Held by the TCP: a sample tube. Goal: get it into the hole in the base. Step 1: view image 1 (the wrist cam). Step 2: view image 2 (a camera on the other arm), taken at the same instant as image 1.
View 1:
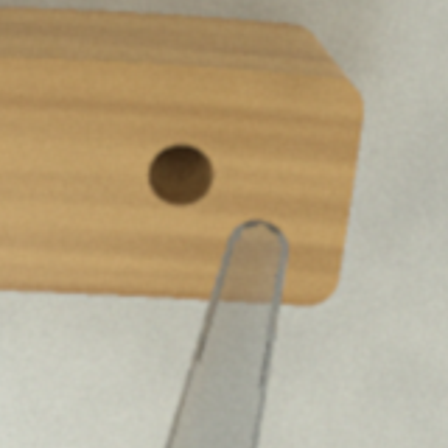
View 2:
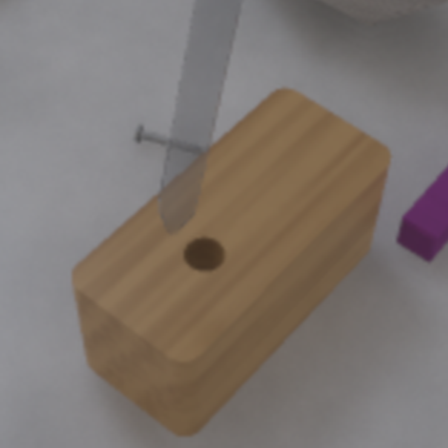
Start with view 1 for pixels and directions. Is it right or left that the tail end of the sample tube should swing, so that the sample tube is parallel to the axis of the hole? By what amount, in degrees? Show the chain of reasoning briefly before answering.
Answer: Tip at (261, 231)
50 mm back along its center line: (225, 389)
If it were straight, that would be at (321, 415)
The difference has a component of 86.6 px left
At about 9.65 px/mm, that's 86.6 / 9.65 = 9.0 mm
Its tail end leans asin(9.0 / 50) = 10° that way, so its tip points right
So: 10 degrees right
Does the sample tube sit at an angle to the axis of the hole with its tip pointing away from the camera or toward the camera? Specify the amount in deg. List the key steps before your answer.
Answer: Tip at (261, 231)
50 mm back along its center line: (225, 389)
If it were straight, that would be at (321, 415)
The difference has a component of 42.5 px toward the camera
At about 8.25 px/mm, that's 42.5 / 8.25 = 5.2 mm
Its tail end leans asin(5.2 / 50) = 6° that way, so its tip points away from the camera
So: 6 degrees away
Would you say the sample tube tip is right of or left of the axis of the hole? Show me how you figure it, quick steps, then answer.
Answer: Tip at (261, 231), hole at (180, 175)
Gap along the axis ≈ 18.8 mm
Pushed straight in, it lands at (246, 185)
Its miss has a component of 60.2 px right
Scale that way ≈ 6.41 px/mm
Offset = 60.2 / 6.41 = 9.4 mm
So: Right
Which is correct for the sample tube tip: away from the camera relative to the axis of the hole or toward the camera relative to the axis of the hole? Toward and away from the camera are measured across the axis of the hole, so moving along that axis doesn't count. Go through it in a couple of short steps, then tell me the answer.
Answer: View 1: tip at (261, 231), hole at (180, 175)
View 2: tip at (171, 231), hole at (204, 254)
Let g be the gap along the axis, d the offset away from view 1's camera, and s the offset to the right in view 1
s ≈ 9.4 mm
In view 1 it looks 9.9 mm out along the axis: 0.34 g + 0.94 d - 0.07 s = 9.9
In view 2 it looks 5.1 mm out along the axis: 0.58 g + 0.29 d - 0.76 s = 5.1
Solving: g = 18.9 mm, d = 4.4 mm
So: Away
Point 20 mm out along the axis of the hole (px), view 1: (190, 222)
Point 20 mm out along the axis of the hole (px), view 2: (204, 203)
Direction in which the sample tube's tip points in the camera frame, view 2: [-0.20, 0.63, 0.75]
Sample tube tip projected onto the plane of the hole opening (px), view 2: (173, 278)
